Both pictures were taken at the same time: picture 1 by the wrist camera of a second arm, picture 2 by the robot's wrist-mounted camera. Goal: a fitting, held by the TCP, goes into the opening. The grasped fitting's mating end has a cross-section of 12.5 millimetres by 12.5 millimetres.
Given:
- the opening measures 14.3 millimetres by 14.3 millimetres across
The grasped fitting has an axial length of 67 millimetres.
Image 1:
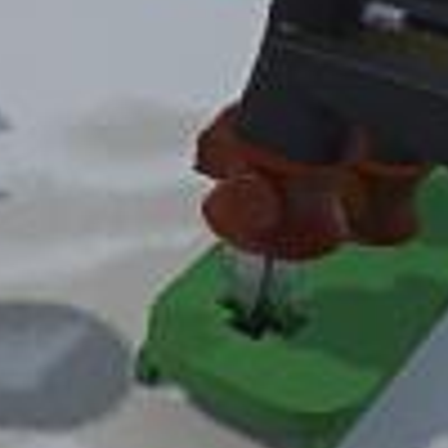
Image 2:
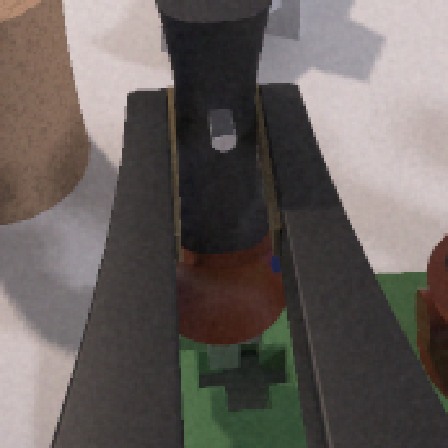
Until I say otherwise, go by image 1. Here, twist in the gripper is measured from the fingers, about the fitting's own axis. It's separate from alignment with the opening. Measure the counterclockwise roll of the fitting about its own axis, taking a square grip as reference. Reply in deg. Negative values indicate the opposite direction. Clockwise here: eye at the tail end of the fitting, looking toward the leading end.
3
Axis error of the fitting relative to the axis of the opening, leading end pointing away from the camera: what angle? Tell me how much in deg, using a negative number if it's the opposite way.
1
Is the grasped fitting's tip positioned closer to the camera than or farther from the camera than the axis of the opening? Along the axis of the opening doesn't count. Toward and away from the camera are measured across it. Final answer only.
closer
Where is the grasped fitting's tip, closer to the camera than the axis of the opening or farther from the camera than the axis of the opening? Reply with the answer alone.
closer
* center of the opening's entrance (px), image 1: (261, 310)
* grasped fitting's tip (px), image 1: (259, 284)
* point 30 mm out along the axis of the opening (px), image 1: (294, 163)
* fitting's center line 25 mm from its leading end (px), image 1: (287, 157)
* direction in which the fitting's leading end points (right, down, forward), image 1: [-0.03, 0.74, 0.68]
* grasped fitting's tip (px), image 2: (219, 334)
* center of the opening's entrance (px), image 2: (243, 365)
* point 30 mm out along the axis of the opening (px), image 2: (244, 234)
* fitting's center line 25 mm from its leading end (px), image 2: (216, 221)
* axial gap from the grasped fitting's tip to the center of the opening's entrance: 8.0 mm
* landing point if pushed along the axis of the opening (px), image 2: (219, 367)
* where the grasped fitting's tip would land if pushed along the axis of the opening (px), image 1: (251, 321)
